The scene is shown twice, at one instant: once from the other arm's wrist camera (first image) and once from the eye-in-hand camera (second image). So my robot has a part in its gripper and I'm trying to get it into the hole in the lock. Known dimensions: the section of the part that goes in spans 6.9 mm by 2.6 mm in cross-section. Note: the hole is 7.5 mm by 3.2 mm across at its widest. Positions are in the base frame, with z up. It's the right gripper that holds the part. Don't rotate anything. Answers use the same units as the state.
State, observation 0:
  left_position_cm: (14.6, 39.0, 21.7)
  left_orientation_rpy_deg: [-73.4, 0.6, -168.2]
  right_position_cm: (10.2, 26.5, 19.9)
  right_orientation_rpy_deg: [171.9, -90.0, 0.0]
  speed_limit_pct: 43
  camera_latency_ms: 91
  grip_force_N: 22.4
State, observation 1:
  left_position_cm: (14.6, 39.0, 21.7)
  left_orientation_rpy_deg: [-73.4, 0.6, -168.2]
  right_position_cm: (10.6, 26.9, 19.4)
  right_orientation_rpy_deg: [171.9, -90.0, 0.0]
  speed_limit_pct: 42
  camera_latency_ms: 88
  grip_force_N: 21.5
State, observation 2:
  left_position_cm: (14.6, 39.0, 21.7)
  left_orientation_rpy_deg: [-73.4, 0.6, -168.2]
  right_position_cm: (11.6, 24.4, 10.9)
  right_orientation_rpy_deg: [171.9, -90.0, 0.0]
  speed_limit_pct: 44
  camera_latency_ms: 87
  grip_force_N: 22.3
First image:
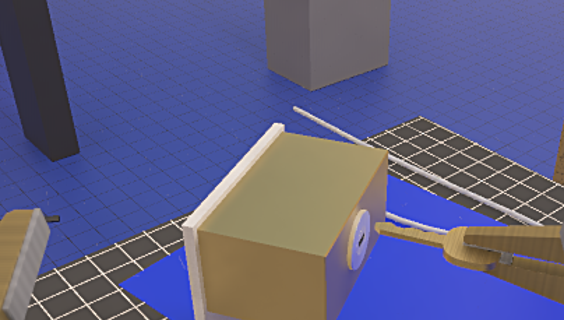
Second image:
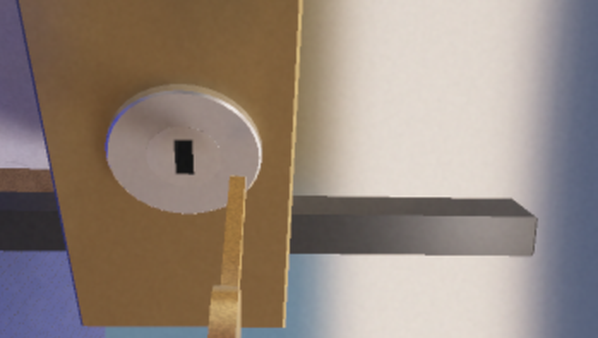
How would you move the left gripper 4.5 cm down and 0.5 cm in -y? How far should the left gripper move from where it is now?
(0.0, -0.5, -4.5)
